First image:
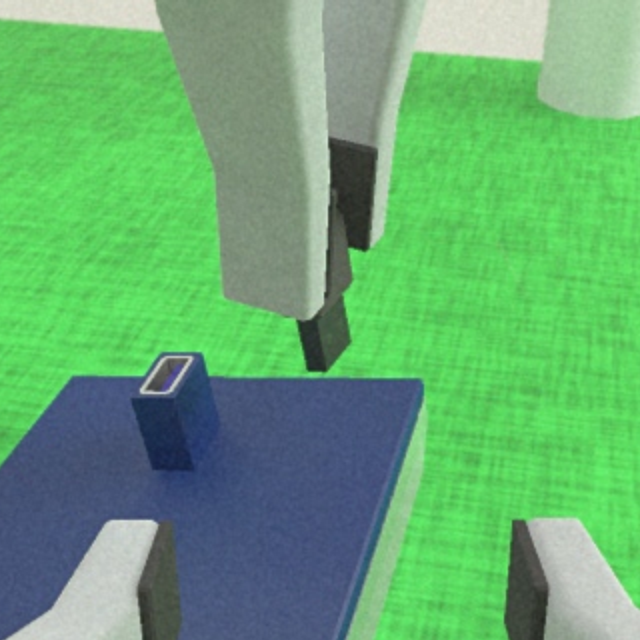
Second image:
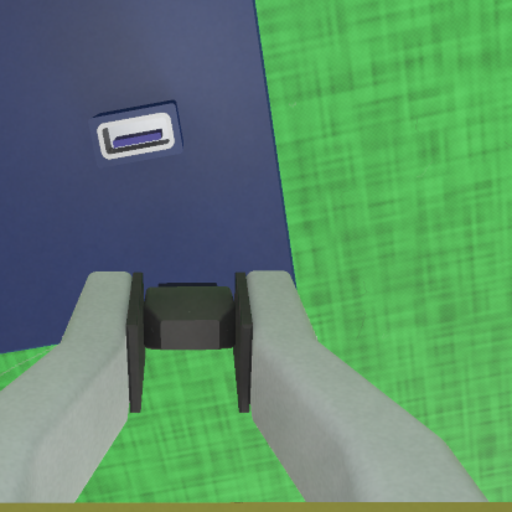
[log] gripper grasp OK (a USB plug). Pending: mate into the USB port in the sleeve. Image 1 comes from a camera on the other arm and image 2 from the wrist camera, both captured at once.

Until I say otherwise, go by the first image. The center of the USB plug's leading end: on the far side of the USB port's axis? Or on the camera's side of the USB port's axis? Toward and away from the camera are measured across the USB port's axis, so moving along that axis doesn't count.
camera's side

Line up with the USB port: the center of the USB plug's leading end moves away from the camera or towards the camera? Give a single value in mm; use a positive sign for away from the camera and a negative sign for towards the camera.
+9.2

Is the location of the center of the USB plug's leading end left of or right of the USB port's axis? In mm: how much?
31.8 mm right

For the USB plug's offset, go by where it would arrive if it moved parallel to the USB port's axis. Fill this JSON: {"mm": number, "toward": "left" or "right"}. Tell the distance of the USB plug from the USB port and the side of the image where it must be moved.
{"mm": 31.8, "toward": "left"}

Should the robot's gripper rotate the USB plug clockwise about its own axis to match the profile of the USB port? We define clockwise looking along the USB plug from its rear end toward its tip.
no

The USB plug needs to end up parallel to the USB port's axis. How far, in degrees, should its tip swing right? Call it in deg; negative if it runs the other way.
-2

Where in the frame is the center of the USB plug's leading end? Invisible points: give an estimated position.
(329, 357)

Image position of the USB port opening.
(167, 374)

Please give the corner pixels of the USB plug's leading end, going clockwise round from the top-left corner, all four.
(331, 341), (352, 342), (327, 373), (306, 372)

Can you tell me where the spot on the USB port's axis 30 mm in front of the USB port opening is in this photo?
(126, 230)

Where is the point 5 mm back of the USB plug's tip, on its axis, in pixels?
(325, 333)

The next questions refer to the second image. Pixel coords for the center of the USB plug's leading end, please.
(187, 293)

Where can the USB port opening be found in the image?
(135, 136)

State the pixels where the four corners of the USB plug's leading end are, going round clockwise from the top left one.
(158, 282), (216, 282), (216, 303), (158, 304)

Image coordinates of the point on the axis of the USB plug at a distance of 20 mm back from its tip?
(189, 318)

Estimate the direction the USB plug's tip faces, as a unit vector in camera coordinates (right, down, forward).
[-0.01, -0.23, 0.97]

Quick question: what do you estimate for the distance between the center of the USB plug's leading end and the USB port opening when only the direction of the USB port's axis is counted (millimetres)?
1.4

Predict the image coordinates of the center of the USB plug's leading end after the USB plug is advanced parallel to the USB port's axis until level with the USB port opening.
(187, 291)

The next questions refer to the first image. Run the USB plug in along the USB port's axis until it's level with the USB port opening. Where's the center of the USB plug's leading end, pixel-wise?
(330, 363)

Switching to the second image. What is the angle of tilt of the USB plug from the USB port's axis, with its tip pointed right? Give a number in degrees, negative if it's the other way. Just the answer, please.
-1
